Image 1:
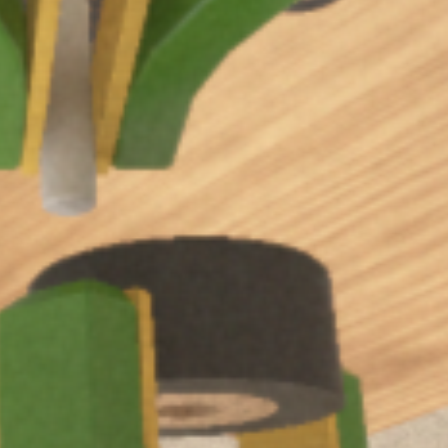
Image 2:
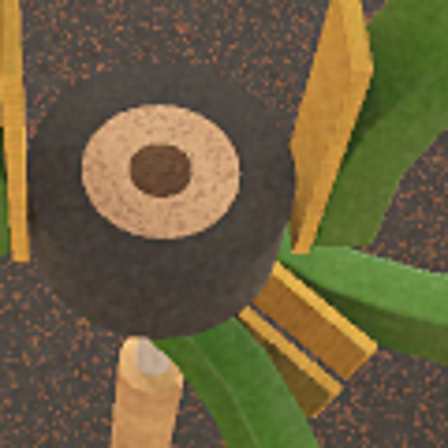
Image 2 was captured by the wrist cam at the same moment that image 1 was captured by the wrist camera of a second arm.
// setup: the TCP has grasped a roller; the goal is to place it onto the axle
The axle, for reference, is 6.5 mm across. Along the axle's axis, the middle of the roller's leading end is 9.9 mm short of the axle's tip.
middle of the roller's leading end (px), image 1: [175, 280]
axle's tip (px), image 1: [69, 208]
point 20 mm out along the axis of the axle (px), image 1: [76, 377]
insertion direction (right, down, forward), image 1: [0.00, -0.92, 0.38]
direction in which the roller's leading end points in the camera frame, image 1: [0.00, -0.92, 0.38]
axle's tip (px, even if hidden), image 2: [177, 196]
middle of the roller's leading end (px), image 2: [153, 228]
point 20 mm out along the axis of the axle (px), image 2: [189, 117]
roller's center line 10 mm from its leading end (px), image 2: [158, 189]
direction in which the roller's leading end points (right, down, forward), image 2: [0.03, 0.50, 0.87]
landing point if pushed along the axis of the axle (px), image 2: [149, 263]
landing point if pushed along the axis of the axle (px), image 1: [170, 196]
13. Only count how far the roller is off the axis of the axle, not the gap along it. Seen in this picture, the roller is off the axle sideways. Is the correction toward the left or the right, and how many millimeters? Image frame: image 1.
Toward the left, 11.6 mm
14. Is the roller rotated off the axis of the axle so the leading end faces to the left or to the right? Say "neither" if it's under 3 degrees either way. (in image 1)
neither
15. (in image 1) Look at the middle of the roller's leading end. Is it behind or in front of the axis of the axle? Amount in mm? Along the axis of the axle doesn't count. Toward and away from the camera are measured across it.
2.3 mm in front
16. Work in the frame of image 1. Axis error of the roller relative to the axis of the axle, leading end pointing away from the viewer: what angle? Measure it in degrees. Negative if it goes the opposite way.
0
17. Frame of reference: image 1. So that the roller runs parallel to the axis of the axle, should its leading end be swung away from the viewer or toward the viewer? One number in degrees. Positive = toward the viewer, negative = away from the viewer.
0
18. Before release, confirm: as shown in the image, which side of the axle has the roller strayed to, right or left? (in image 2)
Left
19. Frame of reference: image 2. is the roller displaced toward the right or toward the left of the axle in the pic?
toward the left
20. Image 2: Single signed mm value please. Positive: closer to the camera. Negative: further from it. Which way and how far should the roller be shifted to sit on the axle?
-11.5
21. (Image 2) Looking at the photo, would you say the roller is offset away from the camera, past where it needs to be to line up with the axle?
No
